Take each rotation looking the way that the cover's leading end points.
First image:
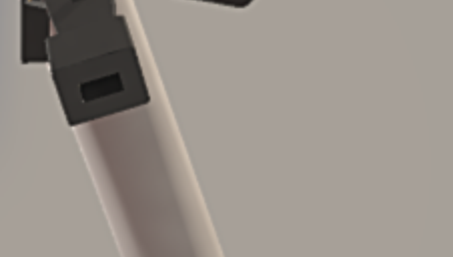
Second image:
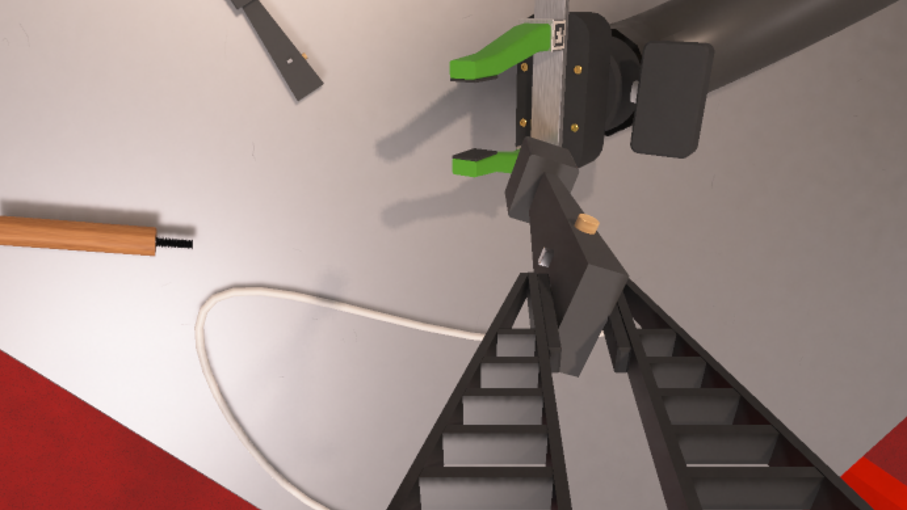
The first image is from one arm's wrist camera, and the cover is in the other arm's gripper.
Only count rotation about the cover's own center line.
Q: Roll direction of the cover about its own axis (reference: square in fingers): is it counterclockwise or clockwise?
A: Clockwise

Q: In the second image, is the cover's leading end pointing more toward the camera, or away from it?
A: Away

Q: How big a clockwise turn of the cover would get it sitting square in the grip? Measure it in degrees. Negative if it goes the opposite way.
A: -18
